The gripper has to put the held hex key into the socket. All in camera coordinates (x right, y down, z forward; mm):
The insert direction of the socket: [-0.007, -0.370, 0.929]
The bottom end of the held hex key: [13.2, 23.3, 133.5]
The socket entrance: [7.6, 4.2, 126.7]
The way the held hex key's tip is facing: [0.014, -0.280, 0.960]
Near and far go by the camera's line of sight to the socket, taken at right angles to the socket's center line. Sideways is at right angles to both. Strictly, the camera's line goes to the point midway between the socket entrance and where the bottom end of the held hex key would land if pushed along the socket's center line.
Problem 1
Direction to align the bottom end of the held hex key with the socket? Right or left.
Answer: left
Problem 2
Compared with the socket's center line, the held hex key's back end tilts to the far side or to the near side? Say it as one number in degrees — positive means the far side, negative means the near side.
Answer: -6
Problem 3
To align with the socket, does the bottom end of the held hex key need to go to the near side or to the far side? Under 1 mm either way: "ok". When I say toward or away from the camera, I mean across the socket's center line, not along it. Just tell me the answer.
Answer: near side
